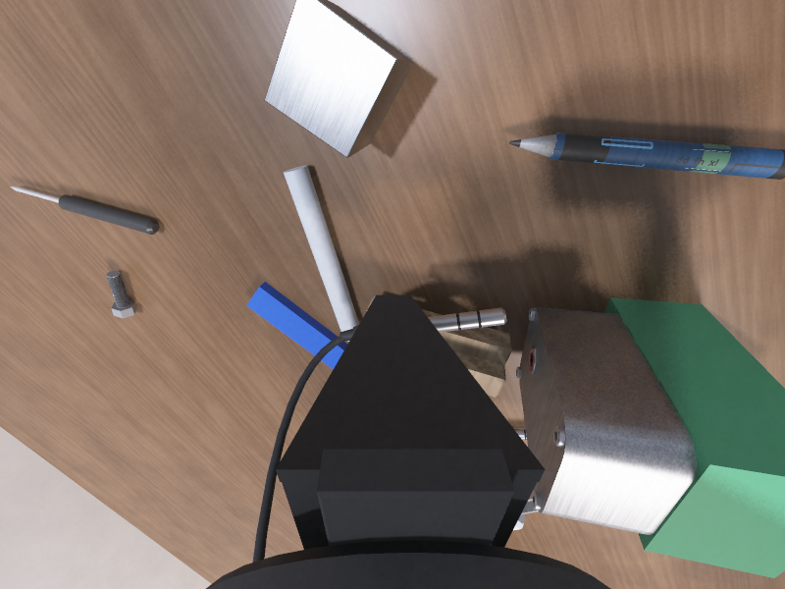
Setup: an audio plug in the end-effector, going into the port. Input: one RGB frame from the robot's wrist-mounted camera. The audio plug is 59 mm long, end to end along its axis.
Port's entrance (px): (531, 359)
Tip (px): (505, 315)
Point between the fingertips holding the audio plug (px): (392, 320)
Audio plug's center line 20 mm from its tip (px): (450, 322)
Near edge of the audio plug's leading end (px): (506, 315)
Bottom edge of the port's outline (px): (531, 366)
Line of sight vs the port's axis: 79 degrees
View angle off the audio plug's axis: 84 degrees
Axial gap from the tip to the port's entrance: 17.7 mm
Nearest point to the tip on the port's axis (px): (491, 355)
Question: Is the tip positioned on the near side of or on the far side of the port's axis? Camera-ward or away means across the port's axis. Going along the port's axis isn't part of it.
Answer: Near side
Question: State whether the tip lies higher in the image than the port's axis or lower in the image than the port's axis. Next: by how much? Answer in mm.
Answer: Higher, 16.7 mm
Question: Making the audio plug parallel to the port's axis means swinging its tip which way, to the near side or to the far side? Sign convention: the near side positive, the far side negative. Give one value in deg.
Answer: -2
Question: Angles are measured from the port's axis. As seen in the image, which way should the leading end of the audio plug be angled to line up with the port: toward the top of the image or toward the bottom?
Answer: bottom
